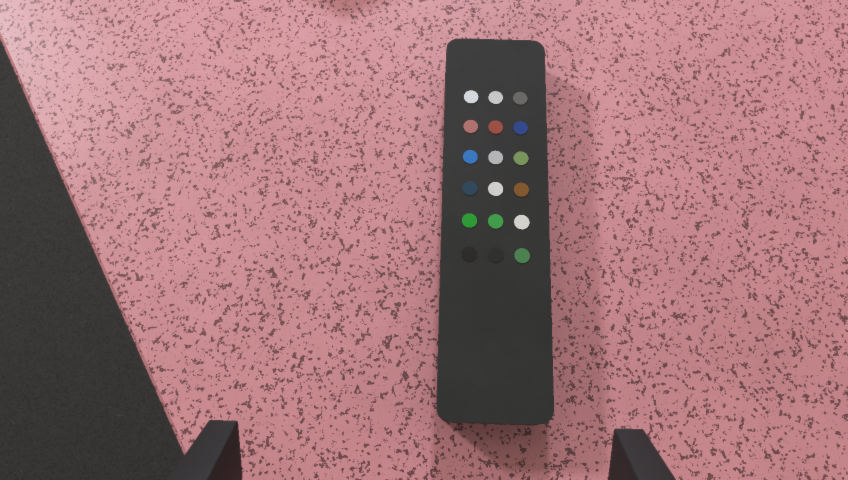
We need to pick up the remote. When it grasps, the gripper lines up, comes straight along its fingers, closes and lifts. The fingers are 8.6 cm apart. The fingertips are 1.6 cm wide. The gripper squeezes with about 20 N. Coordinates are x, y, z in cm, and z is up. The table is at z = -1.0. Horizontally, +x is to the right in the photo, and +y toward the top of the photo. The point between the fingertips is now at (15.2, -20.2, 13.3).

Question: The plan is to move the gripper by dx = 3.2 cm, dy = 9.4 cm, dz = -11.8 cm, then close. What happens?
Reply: The fingers miss it, and close on air.
